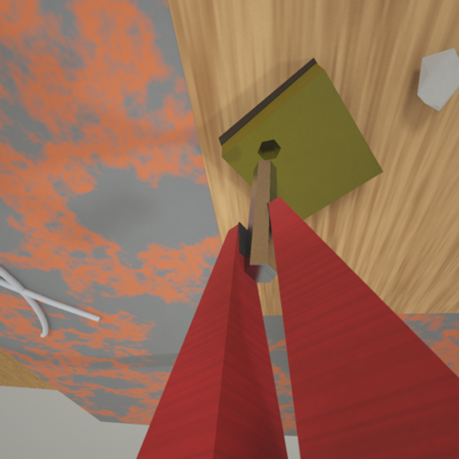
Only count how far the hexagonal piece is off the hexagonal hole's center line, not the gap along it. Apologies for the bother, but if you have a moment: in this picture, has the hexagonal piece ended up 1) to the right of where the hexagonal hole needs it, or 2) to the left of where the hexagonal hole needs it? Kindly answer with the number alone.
2
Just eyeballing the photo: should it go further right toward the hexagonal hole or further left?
It should go further right.
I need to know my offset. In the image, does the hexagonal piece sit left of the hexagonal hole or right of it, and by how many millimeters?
Left of it, 4.5 mm
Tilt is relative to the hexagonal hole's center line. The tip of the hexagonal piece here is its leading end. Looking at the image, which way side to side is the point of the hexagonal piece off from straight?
Right
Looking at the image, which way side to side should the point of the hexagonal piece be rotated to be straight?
Left
